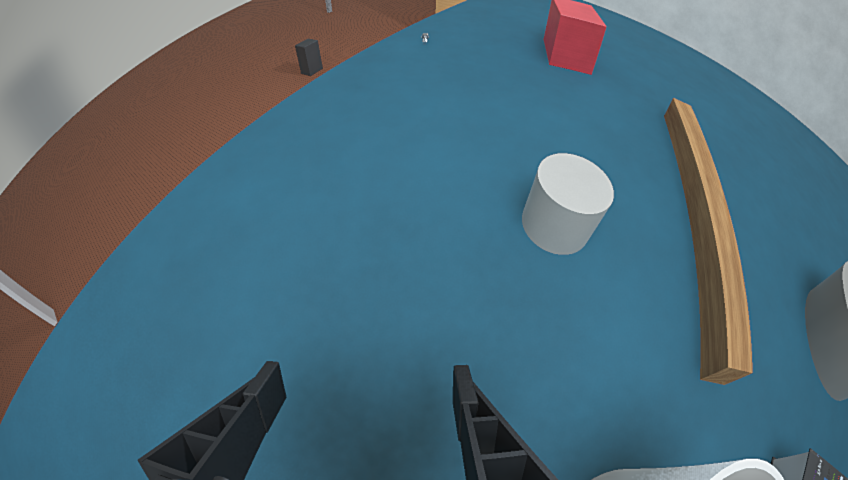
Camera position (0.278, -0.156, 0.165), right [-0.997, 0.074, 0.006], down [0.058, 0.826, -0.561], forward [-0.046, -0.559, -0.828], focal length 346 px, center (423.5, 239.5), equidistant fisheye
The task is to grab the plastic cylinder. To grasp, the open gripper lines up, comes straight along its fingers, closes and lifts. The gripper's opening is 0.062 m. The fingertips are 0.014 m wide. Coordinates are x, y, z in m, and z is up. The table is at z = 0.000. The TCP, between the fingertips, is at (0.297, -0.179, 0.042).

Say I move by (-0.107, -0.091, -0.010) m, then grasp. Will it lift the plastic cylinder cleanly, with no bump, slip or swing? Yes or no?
Yes

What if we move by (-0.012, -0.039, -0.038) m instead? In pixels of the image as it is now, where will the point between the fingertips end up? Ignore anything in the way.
(399, 321)

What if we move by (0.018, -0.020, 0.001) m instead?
(316, 333)
